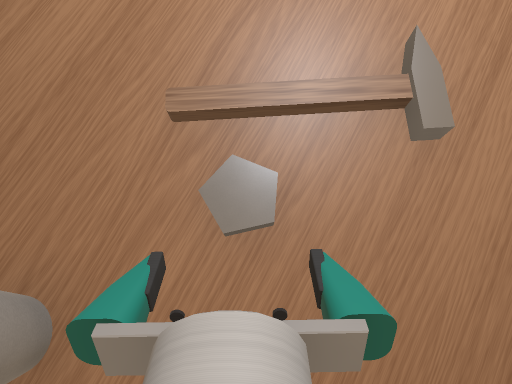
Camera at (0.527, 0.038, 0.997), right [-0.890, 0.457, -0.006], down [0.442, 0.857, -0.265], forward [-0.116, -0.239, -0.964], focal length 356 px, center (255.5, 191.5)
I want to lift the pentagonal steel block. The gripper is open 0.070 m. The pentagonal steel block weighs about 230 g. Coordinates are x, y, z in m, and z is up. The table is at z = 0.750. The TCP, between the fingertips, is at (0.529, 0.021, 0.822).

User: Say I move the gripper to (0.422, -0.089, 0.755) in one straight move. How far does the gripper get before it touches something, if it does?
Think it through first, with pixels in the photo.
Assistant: Path of the gripper's tip: (237, 258) to (302, 74)
Height above the table: 0.072 m to 0.005 m
After 0.133 m, a finger hits the hammer at (237, 107).
Answer: About 0.133 m

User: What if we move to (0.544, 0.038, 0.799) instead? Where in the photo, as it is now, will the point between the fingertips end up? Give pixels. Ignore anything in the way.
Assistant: (228, 305)
